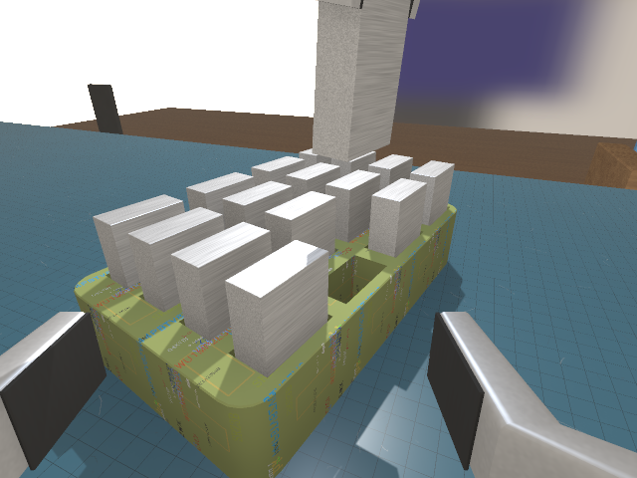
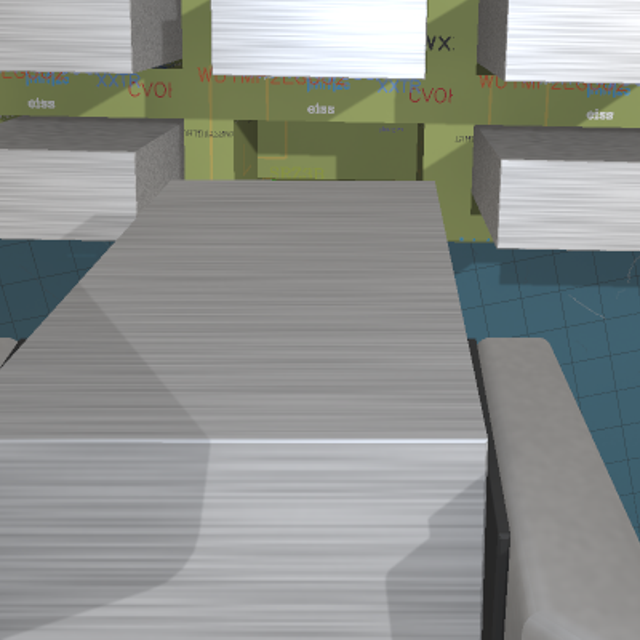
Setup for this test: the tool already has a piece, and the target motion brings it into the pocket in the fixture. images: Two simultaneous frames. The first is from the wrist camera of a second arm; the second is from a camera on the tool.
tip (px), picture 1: (353, 148)
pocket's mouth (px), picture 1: (351, 276)
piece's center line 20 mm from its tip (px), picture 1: (359, 90)
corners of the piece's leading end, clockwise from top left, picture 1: (312, 153), (357, 137), (389, 144), (347, 162)
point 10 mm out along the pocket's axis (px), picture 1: (352, 256)
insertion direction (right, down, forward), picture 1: [0.00, 0.89, 0.45]
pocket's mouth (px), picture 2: (328, 167)
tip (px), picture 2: (303, 235)
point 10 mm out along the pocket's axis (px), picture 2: (325, 178)
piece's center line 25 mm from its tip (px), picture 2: (281, 317)
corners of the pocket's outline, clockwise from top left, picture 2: (233, 119), (424, 123), (421, 214), (234, 210)
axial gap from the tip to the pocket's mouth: 55 mm
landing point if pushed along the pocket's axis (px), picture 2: (330, 157)
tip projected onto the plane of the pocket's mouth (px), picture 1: (347, 275)

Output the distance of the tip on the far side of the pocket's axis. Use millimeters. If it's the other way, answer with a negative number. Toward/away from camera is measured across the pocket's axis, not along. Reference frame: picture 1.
1

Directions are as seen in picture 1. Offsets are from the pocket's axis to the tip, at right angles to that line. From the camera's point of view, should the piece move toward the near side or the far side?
Toward the near side.

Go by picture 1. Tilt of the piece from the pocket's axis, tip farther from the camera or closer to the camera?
farther

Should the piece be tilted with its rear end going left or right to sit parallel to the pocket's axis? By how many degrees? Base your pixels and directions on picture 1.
3.0° left

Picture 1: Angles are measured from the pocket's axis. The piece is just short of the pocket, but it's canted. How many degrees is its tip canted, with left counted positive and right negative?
+3.0°

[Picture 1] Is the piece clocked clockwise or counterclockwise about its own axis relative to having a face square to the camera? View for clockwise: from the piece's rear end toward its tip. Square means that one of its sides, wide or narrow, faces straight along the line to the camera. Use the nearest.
clockwise
